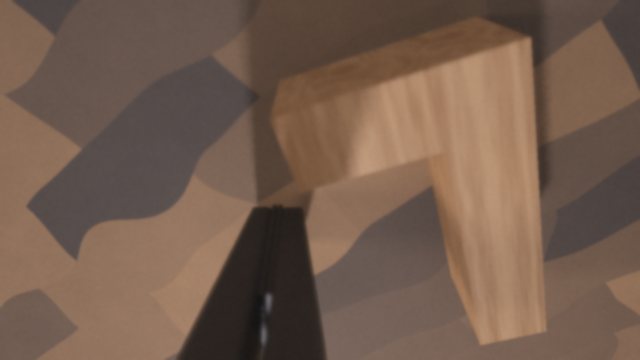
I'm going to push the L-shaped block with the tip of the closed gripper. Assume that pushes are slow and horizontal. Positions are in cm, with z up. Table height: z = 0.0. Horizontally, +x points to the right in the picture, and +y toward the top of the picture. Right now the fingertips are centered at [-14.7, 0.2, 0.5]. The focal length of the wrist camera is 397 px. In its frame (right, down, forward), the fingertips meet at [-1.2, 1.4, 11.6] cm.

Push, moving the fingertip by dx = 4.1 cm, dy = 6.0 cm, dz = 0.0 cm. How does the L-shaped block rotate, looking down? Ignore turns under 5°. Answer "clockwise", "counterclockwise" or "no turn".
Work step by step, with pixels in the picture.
The push goes from [278, 229] to [451, 7].
In the picture, it goes mostly up.
The center of mass is at [446, 173]. Projected to the push's height, it's at [437, 158].
The push's line passes left of the center of mass.
Pushing up, left of the center of mass, turns it clockwise.
Answer: clockwise
